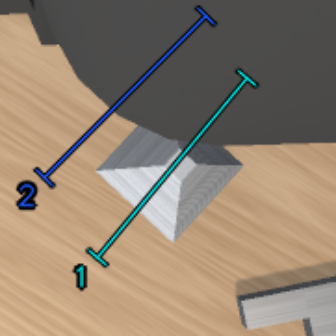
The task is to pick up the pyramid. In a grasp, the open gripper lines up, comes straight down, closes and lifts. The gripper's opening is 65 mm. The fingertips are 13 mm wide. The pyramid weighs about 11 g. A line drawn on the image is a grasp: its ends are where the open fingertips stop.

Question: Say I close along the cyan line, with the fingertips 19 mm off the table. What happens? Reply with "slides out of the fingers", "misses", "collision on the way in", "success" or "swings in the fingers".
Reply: success
